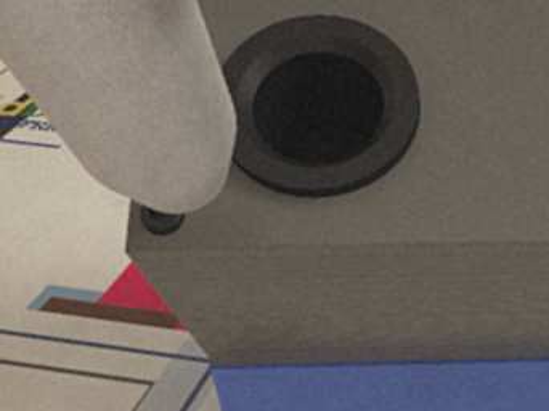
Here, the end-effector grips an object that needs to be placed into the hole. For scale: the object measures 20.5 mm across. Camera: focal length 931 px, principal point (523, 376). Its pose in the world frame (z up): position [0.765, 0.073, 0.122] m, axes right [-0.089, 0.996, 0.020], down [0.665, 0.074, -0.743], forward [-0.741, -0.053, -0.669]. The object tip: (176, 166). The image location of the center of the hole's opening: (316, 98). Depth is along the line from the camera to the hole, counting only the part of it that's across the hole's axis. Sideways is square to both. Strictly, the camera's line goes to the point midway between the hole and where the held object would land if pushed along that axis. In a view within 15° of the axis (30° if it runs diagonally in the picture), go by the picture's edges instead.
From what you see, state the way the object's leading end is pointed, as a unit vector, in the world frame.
[-0.56, -0.16, -0.81]

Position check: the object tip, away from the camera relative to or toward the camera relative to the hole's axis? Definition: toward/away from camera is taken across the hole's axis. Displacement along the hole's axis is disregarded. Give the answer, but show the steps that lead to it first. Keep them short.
Leading end at (176, 166), hole at (316, 98)
Gap along the axis ≈ 9.1 mm
Pushed straight in, it lands at (195, 198)
Its miss has a component of 55.8 px toward the camera
Scale that way ≈ 5.62 px/mm
Offset = 55.8 / 5.62 = 9.9 mm
So: toward

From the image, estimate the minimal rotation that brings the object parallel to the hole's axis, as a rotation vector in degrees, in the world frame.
[5, -6, -2]

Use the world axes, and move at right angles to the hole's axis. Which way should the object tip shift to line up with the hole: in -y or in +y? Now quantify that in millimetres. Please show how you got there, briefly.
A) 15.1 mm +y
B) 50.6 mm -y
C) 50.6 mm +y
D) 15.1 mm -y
Move right ≈ 22.8 mm, along [-0.45, 0.87, 0.18]
Move away from the camera ≈ 9.9 mm, along [-0.75, -0.48, 0.45]
y: 22.8 × 0.87 + 9.9 × -0.48 = 15.1 mm
So: A

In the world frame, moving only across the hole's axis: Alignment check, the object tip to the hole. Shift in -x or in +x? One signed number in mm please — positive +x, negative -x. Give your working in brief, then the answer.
Move right ≈ 22.8 mm, along [-0.45, 0.87, 0.18]
Move away from the camera ≈ 9.9 mm, along [-0.75, -0.48, 0.45]
x: 22.8 × -0.45 + 9.9 × -0.75 = -17.7 mm
So: -17.7

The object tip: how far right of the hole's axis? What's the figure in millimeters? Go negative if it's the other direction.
-22.8

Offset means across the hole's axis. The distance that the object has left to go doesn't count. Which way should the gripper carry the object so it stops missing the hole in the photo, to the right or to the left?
It should carry it to the right.

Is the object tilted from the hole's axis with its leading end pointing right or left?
left

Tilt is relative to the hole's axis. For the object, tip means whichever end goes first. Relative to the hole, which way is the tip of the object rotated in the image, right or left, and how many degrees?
Left, 2 degrees

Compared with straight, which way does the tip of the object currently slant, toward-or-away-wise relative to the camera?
Away from the camera

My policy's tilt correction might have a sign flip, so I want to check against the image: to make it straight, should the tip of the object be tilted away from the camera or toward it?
The tip should be tilted toward the camera.

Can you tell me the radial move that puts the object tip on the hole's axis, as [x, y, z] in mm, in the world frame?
[-17.8, 15.1, 8.6]
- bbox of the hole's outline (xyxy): [249, 44, 382, 155]
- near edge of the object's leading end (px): (193, 210)
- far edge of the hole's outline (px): (294, 47)
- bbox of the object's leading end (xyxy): [124, 121, 227, 213]
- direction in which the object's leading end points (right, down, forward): [-0.13, 0.21, 0.97]
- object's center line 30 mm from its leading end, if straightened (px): (93, 21)
